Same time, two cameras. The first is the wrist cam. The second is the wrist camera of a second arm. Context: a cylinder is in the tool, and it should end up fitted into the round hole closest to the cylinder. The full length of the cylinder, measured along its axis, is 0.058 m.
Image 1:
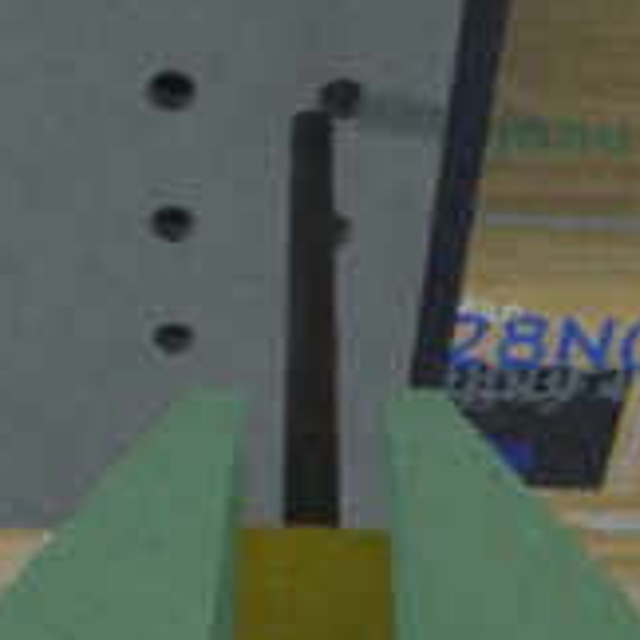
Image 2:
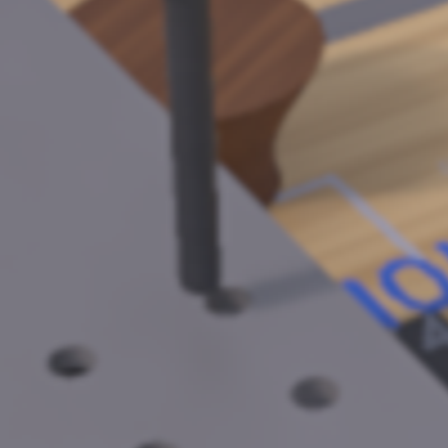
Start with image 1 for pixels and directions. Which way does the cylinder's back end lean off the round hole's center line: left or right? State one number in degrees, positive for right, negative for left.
0
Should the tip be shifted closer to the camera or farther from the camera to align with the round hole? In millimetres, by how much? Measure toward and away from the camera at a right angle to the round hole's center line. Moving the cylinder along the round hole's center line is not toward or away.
0 mm
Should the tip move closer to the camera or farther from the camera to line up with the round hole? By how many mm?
0 mm
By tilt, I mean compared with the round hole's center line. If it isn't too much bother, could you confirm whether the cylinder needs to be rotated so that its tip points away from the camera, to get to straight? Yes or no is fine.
Yes
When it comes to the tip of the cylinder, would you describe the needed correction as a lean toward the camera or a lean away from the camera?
Away
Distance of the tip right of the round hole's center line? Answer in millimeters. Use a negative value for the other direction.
-3
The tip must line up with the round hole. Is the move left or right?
Right
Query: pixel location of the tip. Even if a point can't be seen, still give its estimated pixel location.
(311, 123)
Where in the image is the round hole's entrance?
(342, 99)
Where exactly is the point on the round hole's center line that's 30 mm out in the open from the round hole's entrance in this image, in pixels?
(348, 308)
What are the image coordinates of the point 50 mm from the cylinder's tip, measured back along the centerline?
(311, 594)
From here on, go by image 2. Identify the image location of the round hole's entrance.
(227, 301)
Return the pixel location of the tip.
(200, 284)
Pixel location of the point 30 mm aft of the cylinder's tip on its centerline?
(188, 29)
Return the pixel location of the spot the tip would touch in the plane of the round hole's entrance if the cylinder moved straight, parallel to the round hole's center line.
(203, 313)
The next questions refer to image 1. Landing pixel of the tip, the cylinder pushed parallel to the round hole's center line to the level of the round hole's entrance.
(311, 102)
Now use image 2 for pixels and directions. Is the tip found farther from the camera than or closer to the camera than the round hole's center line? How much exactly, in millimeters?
Closer, 2 mm
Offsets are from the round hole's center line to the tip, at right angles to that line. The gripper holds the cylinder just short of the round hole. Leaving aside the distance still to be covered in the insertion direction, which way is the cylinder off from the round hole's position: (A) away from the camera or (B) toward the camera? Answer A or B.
B
